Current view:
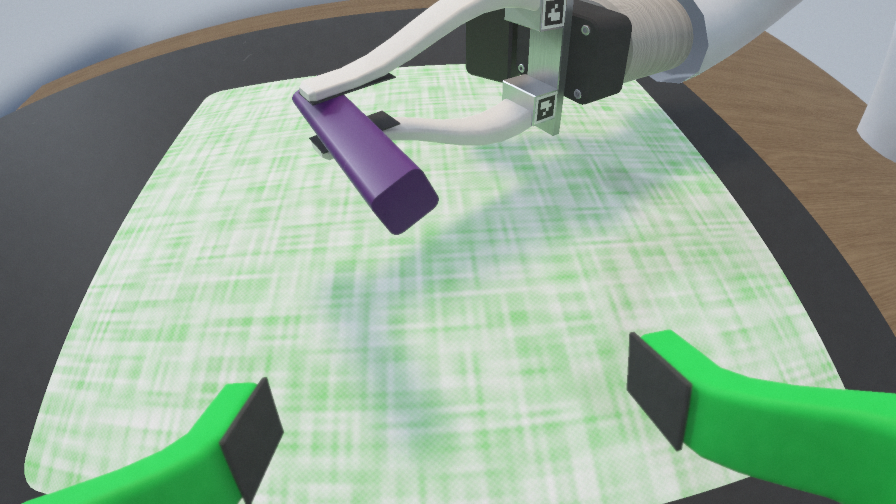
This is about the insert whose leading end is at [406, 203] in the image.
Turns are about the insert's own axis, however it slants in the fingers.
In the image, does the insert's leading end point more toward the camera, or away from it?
Toward
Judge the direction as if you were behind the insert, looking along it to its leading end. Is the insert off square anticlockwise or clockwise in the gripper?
Clockwise
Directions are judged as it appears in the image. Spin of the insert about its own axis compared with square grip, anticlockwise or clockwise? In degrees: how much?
22.3° anticlockwise
